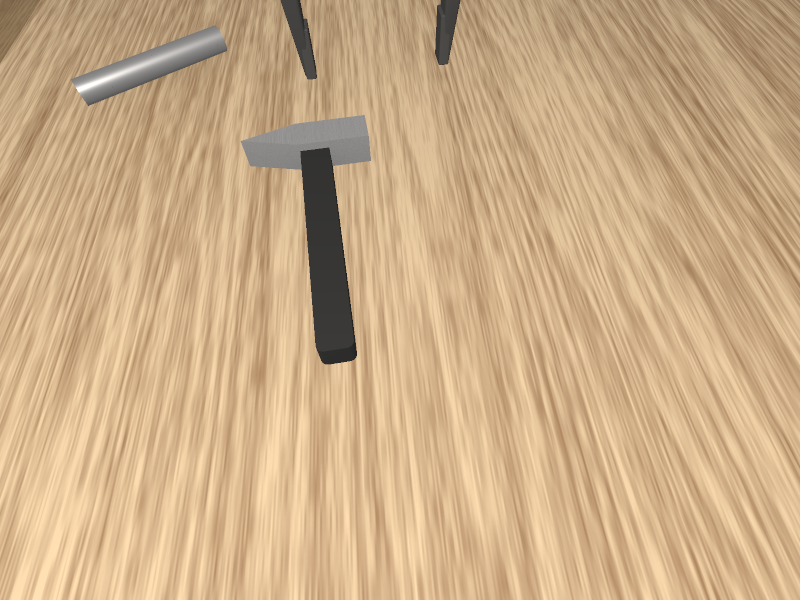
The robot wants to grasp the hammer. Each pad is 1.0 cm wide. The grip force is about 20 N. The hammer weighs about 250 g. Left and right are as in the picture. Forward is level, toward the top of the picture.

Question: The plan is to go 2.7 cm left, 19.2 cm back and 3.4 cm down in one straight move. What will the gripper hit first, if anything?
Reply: Nothing
